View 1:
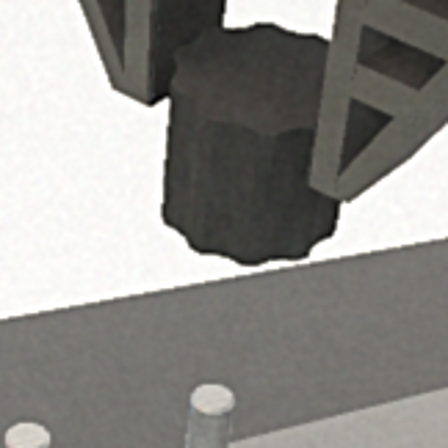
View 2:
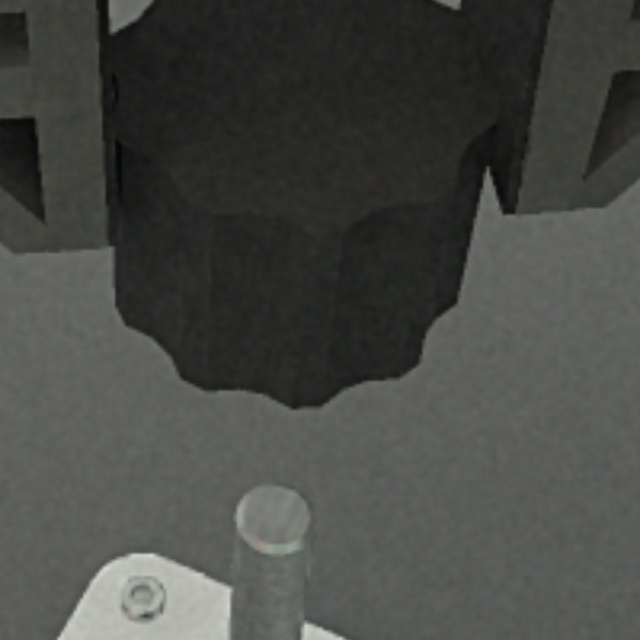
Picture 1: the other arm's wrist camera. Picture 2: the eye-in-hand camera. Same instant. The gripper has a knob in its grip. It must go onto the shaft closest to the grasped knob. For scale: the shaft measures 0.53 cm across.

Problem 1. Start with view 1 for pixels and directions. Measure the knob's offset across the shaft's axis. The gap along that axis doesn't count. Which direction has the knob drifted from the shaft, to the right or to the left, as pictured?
It has drifted to the right.
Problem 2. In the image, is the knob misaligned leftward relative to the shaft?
No
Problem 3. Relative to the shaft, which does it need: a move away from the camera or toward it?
toward
